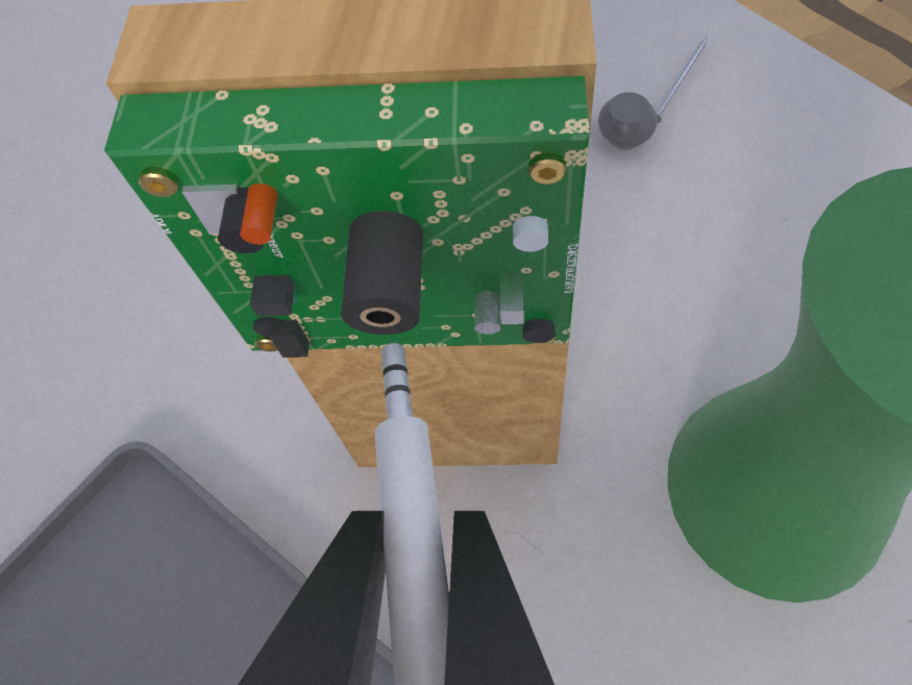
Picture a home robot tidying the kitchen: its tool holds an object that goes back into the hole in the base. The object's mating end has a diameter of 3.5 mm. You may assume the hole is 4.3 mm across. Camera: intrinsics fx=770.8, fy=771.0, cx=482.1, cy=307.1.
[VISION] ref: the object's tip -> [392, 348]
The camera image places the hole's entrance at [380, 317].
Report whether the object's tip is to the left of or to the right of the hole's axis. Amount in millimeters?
right, 2.1 mm
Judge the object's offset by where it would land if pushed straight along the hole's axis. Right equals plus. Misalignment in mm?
2.1 mm
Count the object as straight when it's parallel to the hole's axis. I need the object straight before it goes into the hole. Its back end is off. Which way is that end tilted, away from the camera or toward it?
Toward the camera.
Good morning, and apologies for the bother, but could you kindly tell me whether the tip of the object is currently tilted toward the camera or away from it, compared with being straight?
Away
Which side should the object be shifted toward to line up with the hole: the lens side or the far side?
the lens side
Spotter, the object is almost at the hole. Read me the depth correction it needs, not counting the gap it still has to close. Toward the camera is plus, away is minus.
+1.4 mm
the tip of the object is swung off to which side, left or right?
left
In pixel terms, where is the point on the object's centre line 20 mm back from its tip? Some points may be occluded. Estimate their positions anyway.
[405, 470]
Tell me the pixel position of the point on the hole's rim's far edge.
[380, 323]
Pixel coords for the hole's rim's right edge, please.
[394, 318]
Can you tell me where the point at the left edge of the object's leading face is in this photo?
[384, 348]
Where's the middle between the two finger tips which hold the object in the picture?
[420, 531]
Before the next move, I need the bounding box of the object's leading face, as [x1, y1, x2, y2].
[384, 342, 401, 353]
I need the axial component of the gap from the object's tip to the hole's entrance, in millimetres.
4.2 mm
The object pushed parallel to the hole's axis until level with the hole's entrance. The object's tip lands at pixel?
[394, 322]
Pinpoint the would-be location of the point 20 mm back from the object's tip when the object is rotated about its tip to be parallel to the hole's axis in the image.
[384, 483]
